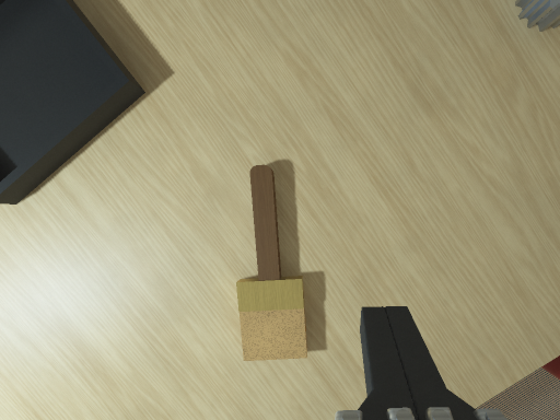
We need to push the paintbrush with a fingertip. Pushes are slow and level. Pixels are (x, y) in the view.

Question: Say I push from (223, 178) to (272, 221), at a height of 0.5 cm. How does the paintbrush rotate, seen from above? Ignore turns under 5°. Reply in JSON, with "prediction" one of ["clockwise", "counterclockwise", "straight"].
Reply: {"prediction": "clockwise"}
